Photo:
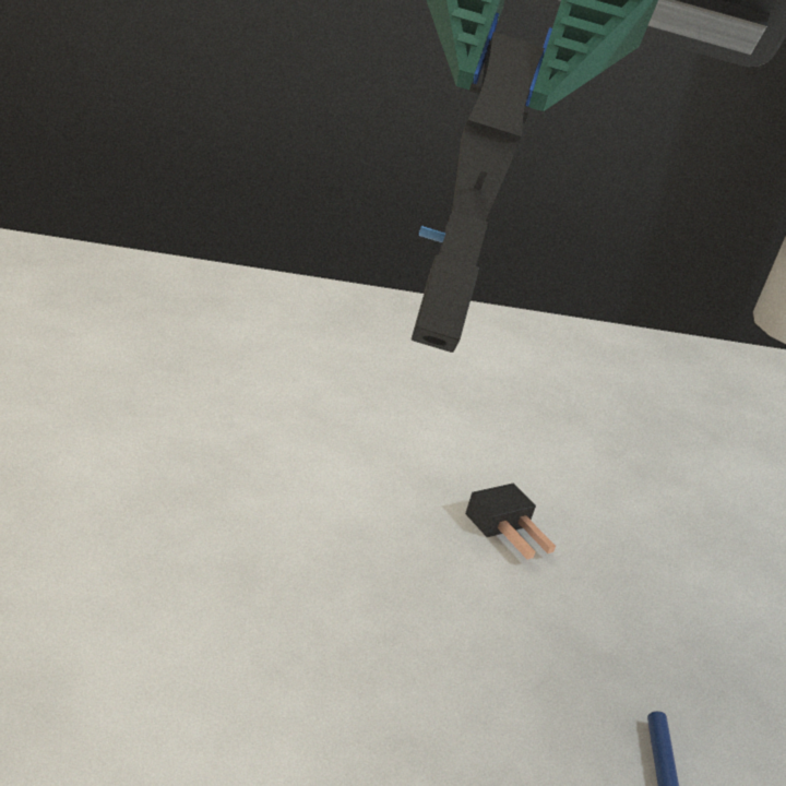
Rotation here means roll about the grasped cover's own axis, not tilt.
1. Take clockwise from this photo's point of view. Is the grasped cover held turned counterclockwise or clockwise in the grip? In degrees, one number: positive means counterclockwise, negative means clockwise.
-5
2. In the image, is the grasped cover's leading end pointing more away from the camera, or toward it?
Toward
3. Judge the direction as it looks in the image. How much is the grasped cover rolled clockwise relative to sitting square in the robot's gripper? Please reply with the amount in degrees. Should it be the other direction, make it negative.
5
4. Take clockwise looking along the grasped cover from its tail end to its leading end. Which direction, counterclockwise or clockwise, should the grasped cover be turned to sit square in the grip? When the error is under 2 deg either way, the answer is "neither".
Clockwise
